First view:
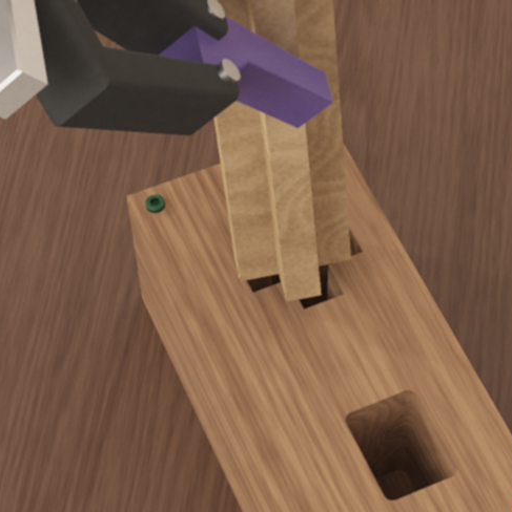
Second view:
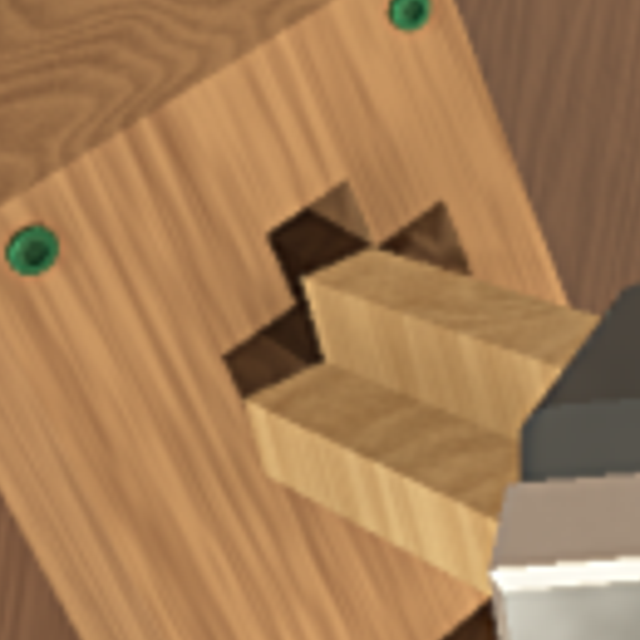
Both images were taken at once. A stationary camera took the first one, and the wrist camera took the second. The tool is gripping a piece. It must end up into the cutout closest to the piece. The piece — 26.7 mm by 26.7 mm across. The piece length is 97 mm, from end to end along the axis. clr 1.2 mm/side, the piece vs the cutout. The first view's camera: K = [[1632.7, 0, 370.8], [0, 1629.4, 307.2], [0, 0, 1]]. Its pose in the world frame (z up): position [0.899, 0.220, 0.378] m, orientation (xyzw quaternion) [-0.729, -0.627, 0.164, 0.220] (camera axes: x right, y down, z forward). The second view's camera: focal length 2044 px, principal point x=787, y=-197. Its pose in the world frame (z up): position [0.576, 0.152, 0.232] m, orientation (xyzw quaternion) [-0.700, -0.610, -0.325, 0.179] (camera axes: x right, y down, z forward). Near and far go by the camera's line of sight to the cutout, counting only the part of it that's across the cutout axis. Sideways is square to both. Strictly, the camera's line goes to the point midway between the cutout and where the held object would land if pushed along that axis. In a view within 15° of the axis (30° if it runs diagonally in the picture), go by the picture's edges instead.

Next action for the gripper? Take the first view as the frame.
Swing the piece's tail end 4 degrees right and 10 degrees closer to the camera, pivoting on its tip. Roll it 12 degrees counterclockwise, as seen from its tail end. Move the piece 2 mm right and 5 mm farther from the camera. Then guide it straight in.
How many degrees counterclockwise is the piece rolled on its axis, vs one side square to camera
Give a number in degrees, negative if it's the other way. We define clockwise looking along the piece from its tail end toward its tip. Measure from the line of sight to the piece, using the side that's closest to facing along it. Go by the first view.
7
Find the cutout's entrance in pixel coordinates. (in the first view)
x=299, y=255
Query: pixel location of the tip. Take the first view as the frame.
x=292, y=258
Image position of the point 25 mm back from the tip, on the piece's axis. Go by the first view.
x=284, y=181
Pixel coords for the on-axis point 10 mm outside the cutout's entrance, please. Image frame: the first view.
x=299, y=232
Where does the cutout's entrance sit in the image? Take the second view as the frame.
x=352, y=312
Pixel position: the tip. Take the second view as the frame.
x=369, y=381
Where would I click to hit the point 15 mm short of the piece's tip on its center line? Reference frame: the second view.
x=437, y=409
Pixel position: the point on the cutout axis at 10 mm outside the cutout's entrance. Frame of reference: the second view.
x=402, y=343
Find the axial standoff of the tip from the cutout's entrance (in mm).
6
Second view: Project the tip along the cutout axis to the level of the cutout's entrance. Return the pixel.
x=338, y=360
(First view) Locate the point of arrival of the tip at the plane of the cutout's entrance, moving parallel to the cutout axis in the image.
x=292, y=272
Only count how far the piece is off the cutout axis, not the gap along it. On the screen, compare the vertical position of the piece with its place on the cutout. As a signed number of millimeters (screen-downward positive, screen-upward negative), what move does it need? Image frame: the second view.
-5 mm
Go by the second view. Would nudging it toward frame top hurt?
No
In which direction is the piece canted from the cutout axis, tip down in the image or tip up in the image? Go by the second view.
down
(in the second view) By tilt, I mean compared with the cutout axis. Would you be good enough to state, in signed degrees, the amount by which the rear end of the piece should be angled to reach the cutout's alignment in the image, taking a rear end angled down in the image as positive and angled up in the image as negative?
+5°
